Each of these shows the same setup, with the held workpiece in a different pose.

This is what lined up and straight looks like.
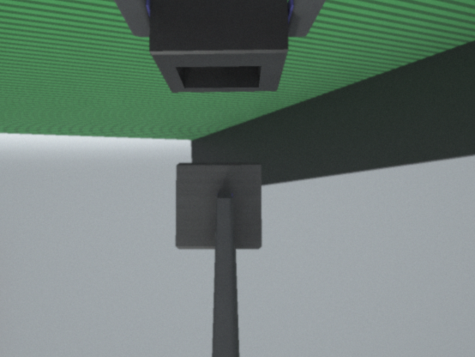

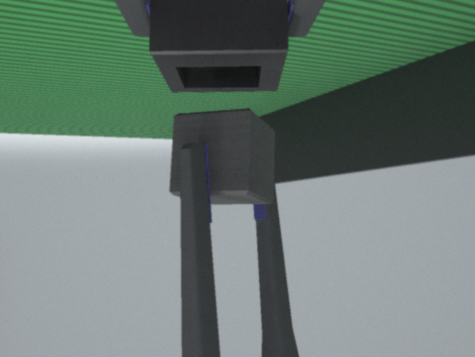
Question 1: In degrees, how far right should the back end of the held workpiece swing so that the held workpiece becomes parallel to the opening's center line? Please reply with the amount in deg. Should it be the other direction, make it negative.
2
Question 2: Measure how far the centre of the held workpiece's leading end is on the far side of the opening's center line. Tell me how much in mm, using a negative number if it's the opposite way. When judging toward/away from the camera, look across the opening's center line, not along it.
0.1
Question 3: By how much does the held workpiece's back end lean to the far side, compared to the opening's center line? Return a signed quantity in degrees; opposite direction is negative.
-5
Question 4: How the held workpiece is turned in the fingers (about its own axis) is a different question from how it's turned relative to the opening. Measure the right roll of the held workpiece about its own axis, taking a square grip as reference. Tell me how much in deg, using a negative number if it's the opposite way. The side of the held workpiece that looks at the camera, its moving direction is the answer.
16
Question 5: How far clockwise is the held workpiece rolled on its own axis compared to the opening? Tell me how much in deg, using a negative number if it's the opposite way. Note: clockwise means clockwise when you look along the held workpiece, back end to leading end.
-20

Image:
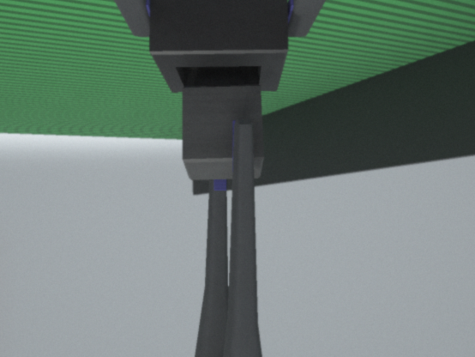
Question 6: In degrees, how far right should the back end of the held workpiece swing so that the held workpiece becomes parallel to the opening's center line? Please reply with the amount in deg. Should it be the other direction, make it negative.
-1
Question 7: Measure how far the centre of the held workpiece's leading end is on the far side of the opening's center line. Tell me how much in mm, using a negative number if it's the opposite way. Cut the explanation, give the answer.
8.9
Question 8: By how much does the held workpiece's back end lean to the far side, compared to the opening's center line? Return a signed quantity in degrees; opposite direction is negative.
-9
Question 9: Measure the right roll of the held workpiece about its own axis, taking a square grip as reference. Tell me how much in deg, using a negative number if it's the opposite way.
-13
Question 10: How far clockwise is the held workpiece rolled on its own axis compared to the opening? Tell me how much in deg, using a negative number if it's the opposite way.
1
